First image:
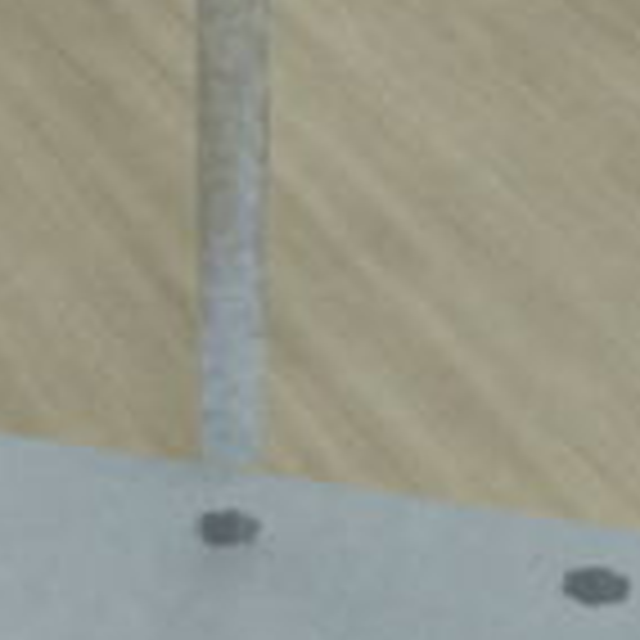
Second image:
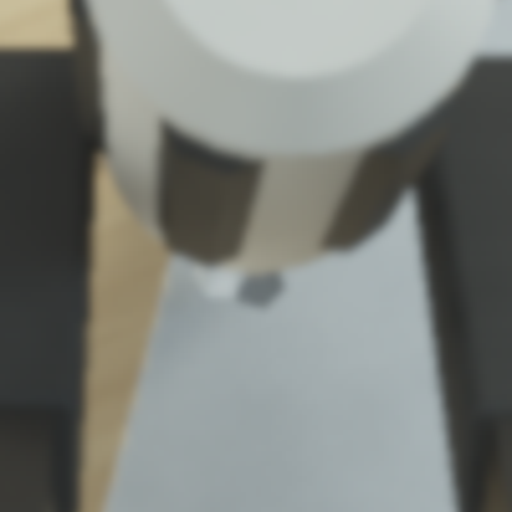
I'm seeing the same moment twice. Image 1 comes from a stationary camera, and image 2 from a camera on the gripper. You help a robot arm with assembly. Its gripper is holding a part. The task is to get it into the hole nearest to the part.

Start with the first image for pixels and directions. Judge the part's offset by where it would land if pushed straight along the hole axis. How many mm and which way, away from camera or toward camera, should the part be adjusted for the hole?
3.4 mm toward the camera.
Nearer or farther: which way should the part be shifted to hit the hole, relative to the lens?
Nearer
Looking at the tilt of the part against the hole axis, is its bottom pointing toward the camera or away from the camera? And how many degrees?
0°
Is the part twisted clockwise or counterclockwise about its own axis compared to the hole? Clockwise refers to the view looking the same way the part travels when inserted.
Counterclockwise
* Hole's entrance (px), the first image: (226, 527)
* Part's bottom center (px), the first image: (232, 453)
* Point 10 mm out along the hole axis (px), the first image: (226, 400)
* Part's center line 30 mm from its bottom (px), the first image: (233, 48)
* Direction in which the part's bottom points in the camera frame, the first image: [0.01, 0.87, 0.49]
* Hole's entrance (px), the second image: (257, 282)
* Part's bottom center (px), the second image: (220, 273)
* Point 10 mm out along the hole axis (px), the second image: (262, 268)
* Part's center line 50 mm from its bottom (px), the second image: (239, 189)
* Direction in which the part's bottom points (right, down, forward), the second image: [-0.01, 0.21, 0.98]
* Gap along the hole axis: 3.8 mm
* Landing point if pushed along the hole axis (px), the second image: (219, 278)
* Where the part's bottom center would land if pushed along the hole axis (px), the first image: (232, 501)
